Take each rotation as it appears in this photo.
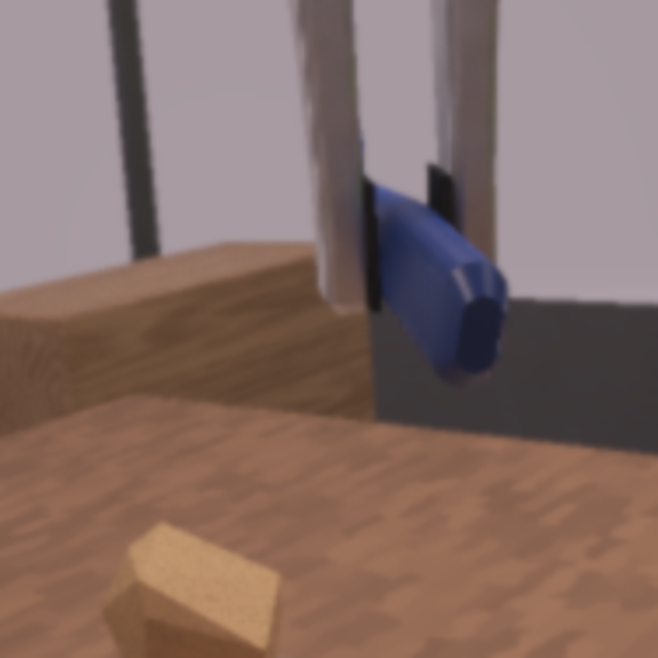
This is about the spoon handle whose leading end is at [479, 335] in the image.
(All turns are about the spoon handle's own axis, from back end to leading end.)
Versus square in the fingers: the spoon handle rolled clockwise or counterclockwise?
clockwise
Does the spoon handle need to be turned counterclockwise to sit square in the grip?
yes
